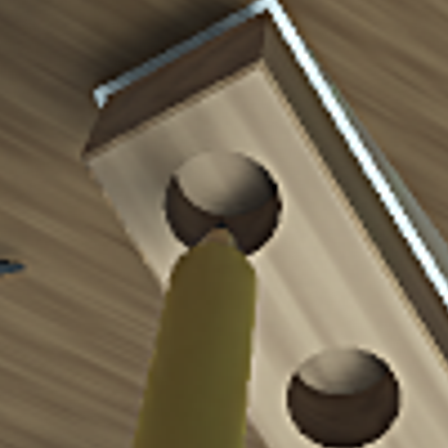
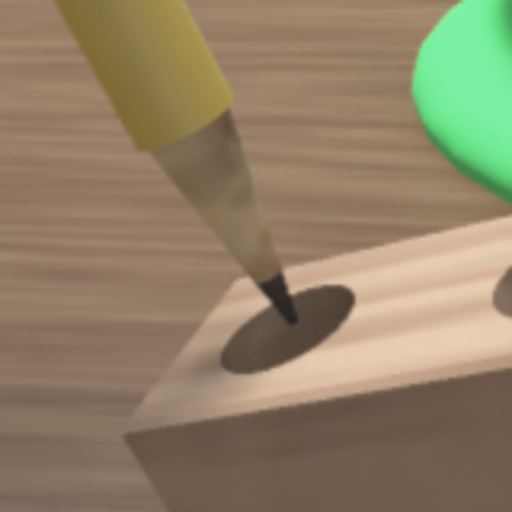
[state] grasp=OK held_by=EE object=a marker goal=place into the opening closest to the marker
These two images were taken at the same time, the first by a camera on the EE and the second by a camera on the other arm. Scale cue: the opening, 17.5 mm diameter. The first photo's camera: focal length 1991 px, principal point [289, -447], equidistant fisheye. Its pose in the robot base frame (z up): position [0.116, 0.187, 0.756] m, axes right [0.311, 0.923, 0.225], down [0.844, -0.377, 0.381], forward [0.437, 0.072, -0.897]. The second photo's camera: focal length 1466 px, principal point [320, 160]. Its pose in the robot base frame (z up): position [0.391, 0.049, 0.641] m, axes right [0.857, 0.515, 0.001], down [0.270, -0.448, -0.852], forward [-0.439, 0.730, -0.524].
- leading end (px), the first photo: [222, 225]
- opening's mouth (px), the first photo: [222, 206]
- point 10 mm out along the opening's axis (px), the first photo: [219, 226]
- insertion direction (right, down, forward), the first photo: [0.01, 0.03, 1.00]
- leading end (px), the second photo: [293, 322]
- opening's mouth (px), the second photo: [287, 328]
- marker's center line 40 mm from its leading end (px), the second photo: [126, 14]
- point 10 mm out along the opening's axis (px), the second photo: [248, 256]
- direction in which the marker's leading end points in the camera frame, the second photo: [0.44, 0.85, 0.31]
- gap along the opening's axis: 1 mm
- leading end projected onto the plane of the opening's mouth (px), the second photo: [298, 331]
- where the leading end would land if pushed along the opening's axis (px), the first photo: [222, 223]
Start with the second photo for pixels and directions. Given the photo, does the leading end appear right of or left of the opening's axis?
right
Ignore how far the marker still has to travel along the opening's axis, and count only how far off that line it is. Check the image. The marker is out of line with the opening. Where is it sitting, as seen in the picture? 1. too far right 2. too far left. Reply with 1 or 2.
1
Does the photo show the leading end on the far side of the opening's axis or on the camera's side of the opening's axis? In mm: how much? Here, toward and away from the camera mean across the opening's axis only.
camera's side, 3 mm
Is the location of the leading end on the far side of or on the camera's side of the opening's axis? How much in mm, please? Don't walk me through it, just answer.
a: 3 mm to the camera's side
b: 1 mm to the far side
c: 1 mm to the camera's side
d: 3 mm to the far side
a
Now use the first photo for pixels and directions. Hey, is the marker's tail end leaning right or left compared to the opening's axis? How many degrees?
0°
